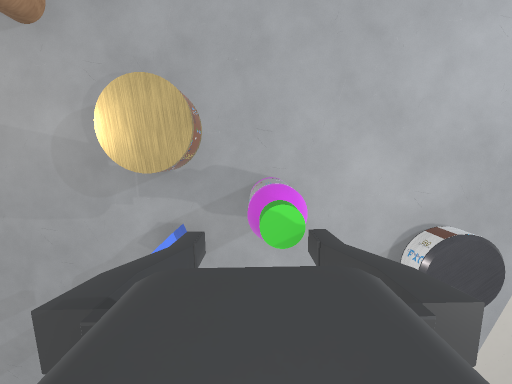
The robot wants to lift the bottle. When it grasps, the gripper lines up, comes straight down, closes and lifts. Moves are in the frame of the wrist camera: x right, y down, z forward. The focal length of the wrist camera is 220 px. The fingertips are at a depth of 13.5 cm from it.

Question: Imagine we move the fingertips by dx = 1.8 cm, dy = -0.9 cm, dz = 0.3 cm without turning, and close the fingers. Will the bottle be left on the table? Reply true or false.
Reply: false

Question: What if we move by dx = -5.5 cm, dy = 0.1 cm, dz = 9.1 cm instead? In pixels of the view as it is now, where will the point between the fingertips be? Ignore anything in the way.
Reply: [202, 222]

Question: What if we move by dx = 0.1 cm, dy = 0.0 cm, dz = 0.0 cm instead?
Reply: [258, 241]

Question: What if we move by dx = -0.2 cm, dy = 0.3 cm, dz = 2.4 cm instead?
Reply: [253, 238]

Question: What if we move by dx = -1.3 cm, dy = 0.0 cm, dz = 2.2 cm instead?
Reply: [238, 234]

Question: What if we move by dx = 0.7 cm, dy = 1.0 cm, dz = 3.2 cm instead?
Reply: [265, 245]

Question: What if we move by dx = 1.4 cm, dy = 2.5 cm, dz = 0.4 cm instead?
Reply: [278, 280]

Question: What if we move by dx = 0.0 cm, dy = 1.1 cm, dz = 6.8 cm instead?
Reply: [256, 236]

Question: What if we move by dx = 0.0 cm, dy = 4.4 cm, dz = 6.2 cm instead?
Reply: [256, 274]
